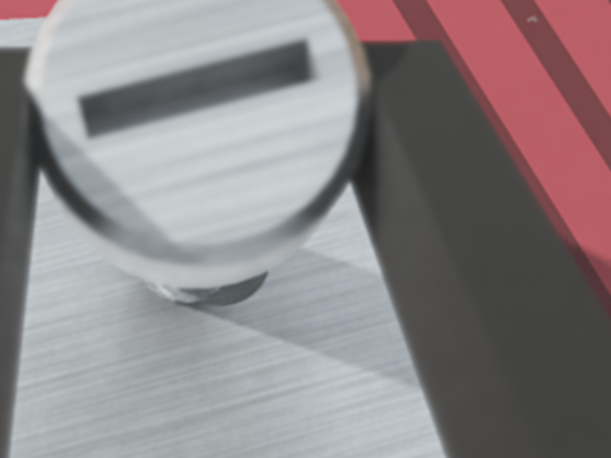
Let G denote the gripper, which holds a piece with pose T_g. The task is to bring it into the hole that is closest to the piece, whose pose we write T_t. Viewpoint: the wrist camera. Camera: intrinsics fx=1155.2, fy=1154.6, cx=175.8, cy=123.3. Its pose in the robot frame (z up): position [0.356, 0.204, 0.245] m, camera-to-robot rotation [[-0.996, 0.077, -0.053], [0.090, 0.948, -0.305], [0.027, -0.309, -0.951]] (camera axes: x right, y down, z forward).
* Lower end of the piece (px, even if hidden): [184, 256]
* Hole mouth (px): [220, 255]
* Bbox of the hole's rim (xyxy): [171, 207, 270, 305]
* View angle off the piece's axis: 9°
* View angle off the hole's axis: 12°
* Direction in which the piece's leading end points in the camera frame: [-0.01, 0.26, 0.96]
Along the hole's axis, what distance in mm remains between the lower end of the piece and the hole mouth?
Unclear from nearly end-on: roughly 0 to 17 mm. A side view would help.
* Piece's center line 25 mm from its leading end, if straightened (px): [190, 221]
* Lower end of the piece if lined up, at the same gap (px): [221, 254]
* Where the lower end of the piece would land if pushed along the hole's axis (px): [184, 256]
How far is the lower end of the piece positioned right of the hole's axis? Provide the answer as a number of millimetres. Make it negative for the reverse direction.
-6.0
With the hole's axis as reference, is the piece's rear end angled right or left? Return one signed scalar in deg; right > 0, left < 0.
-1
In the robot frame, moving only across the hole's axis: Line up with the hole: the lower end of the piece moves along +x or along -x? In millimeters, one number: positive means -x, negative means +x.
+6.0
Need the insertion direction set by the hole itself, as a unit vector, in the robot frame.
[0.00, 0.00, -1.00]
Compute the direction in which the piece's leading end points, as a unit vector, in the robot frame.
[-0.03, -0.04, -1.00]
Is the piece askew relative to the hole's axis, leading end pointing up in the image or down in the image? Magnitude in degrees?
3° up
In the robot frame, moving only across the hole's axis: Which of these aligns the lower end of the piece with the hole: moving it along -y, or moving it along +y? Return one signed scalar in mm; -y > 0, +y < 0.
-0.3
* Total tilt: 3°
